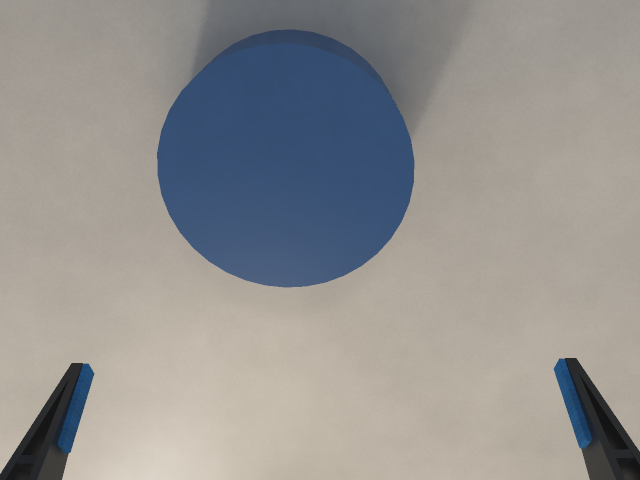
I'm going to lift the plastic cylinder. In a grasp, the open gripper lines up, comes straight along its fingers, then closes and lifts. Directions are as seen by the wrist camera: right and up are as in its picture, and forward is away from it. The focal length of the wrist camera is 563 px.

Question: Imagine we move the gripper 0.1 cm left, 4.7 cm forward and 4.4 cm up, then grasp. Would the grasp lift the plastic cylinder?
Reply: Yes.

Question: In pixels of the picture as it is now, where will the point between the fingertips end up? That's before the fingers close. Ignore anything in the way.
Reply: [318, 185]

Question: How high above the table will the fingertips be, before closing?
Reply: 1.2 cm
